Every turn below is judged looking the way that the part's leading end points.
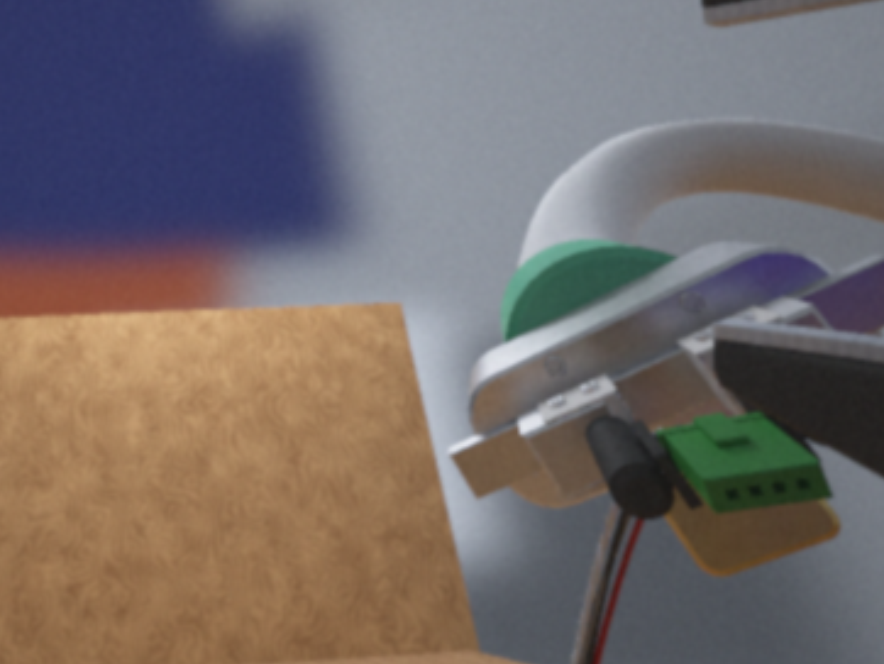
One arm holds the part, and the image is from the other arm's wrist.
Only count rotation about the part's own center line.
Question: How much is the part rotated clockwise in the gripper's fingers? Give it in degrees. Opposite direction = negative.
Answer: -14

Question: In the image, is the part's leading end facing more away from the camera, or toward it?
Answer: toward

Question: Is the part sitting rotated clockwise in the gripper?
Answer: no
